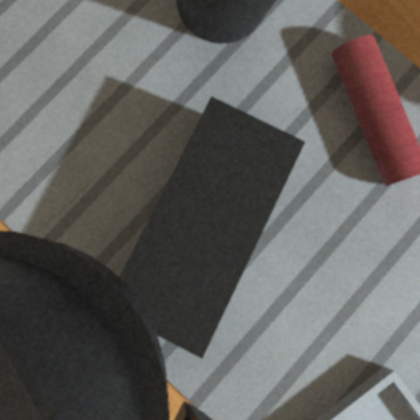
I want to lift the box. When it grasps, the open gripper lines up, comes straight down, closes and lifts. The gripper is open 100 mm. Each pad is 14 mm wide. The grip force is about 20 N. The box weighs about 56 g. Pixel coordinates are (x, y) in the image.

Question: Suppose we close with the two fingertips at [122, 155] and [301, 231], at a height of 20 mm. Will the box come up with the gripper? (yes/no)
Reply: yes
